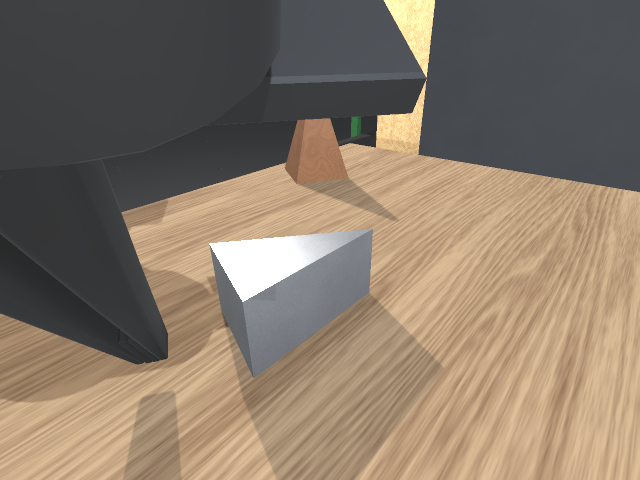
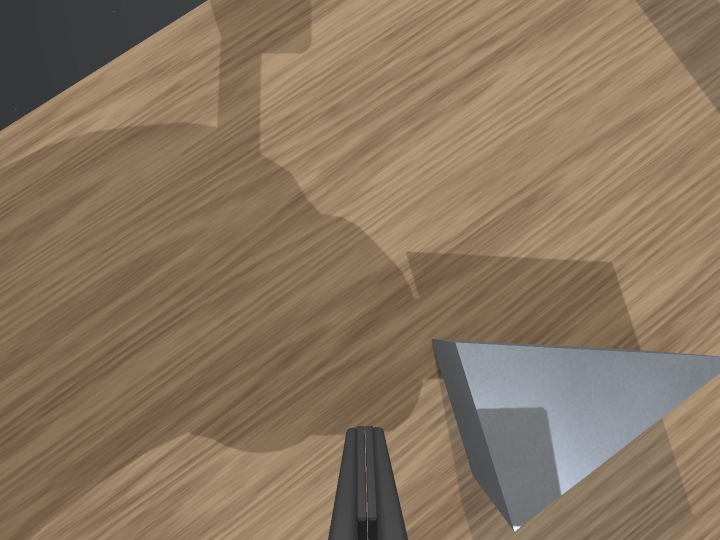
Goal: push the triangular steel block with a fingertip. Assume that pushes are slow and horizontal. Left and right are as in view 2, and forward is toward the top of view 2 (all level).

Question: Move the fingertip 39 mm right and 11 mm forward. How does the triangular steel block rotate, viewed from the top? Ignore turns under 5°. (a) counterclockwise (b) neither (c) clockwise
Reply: b

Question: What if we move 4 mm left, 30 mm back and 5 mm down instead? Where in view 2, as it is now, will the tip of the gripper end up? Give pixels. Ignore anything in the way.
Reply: [352, 533]

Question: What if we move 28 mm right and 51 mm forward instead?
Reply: [450, 275]
